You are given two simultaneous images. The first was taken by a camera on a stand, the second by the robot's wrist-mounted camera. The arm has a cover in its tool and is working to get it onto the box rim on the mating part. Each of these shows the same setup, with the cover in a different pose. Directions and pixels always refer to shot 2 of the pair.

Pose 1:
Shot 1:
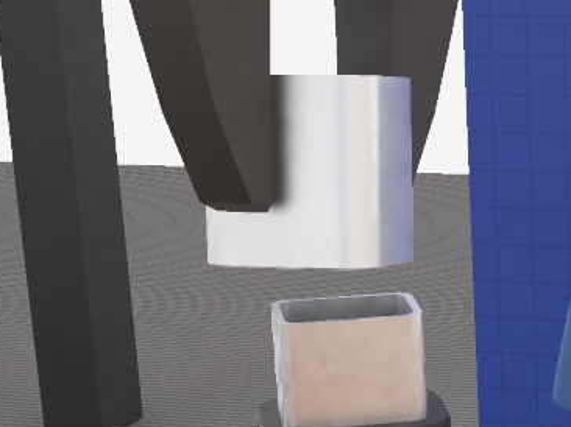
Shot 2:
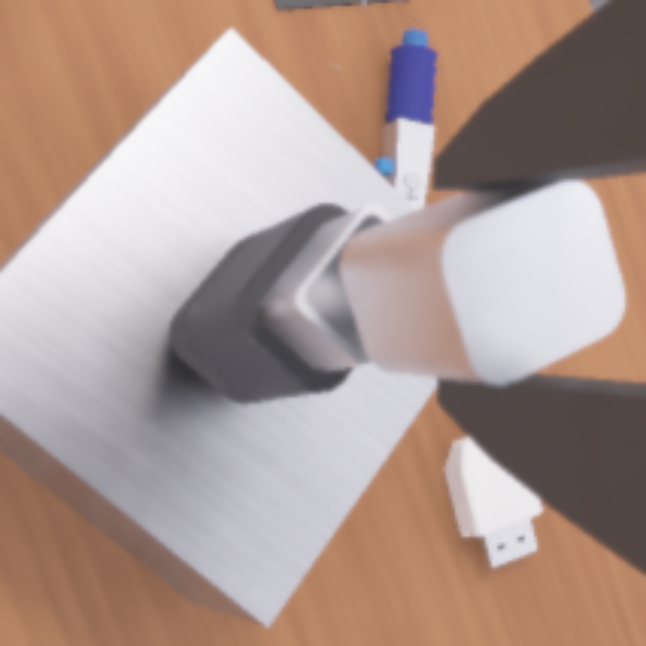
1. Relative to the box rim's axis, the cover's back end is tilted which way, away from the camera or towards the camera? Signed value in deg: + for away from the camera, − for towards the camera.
1
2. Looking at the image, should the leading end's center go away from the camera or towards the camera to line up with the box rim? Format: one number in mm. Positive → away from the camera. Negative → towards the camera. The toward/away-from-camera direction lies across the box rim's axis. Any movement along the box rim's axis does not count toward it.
-6.7
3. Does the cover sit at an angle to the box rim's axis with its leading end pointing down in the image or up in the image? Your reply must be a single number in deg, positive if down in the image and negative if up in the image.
-8
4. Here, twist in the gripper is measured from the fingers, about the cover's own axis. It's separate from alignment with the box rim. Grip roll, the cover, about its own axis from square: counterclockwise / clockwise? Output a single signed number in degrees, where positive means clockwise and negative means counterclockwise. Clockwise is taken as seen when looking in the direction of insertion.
-19

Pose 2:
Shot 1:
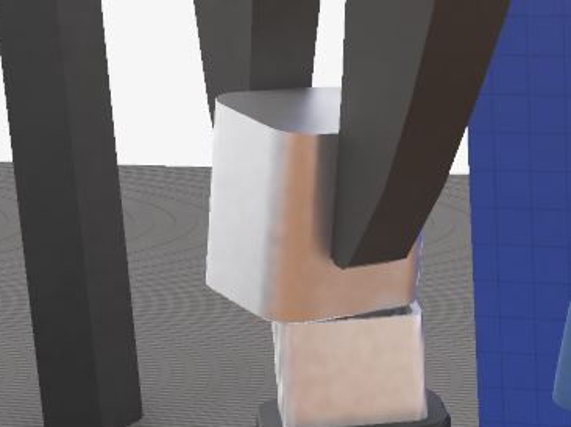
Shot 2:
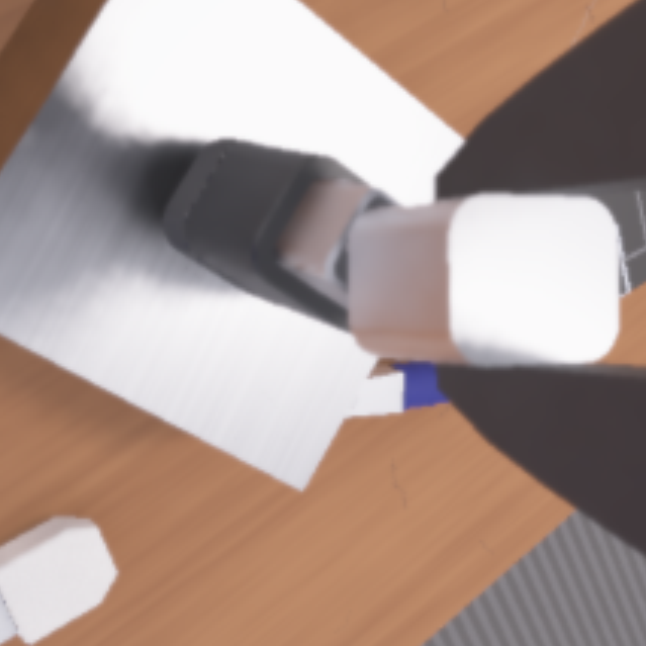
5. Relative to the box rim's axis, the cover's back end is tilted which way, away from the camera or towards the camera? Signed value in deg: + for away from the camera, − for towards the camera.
-5
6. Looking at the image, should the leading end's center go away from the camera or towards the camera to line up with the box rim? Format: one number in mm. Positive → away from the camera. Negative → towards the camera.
-4.7
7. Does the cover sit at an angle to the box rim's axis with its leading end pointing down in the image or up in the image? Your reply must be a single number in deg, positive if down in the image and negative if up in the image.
9
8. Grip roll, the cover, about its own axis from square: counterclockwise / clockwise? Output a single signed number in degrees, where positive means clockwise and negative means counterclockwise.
0

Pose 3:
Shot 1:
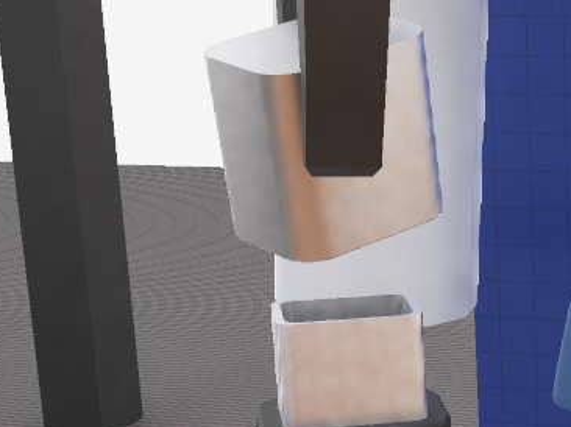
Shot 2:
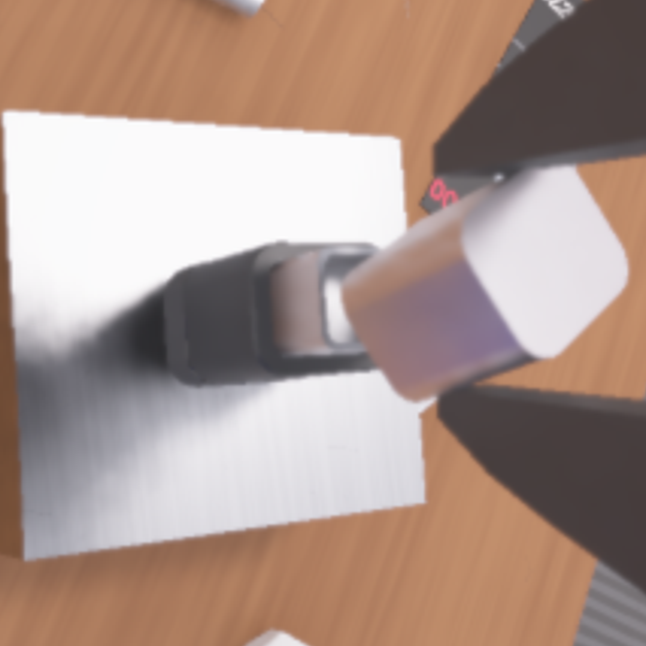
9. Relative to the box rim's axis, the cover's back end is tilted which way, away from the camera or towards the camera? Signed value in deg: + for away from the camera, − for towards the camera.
6
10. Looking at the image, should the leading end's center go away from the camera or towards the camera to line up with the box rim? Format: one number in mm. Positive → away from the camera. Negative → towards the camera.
0.6
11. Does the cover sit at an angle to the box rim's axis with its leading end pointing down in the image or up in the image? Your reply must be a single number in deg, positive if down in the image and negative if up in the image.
10
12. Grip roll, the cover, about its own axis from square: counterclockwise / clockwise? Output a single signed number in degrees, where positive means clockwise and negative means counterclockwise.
-28

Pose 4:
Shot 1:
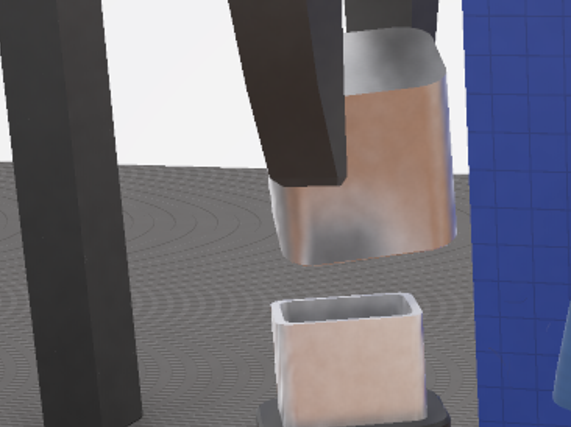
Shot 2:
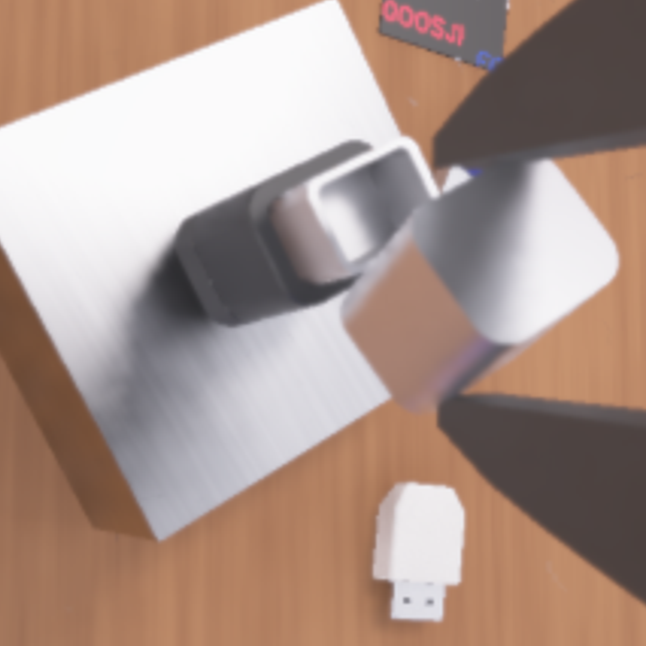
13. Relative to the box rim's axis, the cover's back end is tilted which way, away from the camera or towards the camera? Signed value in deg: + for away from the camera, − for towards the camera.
0
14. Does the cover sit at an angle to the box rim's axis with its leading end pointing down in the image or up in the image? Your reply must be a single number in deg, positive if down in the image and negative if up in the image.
19
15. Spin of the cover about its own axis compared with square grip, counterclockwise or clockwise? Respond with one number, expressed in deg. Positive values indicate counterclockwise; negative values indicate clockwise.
27
